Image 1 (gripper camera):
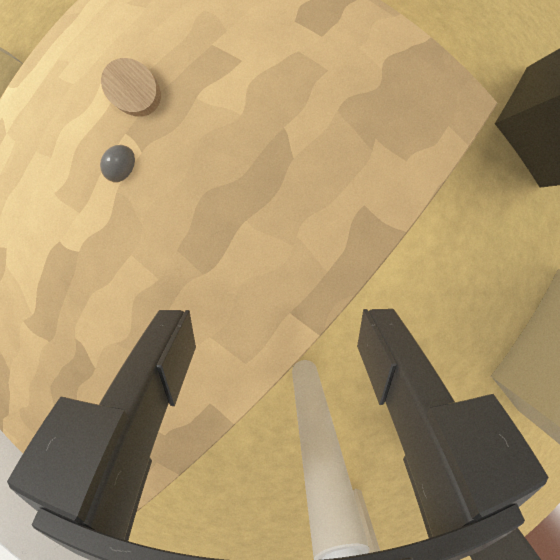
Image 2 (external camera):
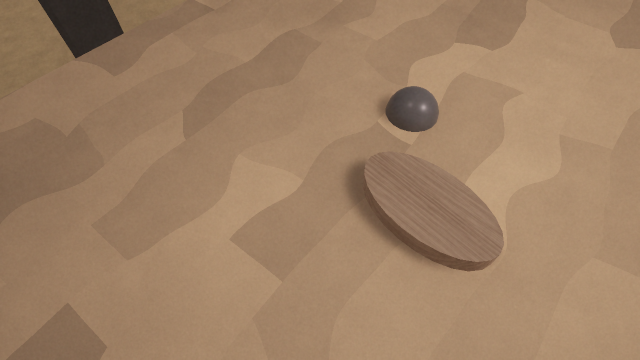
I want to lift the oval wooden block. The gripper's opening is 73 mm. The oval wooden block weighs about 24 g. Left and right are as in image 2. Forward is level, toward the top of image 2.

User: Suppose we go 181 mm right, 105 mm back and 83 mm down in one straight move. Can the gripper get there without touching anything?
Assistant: Yes.
